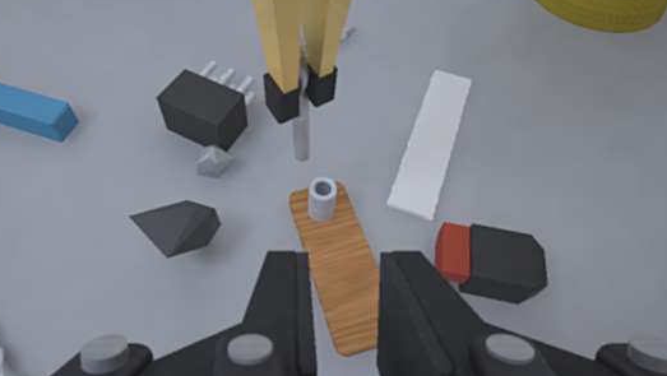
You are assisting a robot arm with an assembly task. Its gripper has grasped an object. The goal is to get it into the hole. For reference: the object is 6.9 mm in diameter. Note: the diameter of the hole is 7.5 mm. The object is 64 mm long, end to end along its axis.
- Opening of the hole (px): (323, 187)
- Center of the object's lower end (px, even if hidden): (302, 155)
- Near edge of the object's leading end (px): (302, 161)
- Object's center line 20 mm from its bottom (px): (301, 126)
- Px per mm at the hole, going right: 2.3
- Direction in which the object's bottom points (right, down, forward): [0.04, 0.57, 0.82]
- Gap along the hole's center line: 11.1 mm
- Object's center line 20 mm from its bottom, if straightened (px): (303, 126)
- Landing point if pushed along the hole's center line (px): (302, 170)
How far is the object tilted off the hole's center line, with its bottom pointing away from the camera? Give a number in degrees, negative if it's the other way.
1
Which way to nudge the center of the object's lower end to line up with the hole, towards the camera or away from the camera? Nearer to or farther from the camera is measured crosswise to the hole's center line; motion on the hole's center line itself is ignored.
Towards
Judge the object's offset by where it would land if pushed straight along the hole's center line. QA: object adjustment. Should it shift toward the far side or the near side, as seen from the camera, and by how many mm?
Near side, 8.3 mm
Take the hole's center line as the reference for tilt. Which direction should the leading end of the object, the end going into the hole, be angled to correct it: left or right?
left
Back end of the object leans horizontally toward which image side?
Left
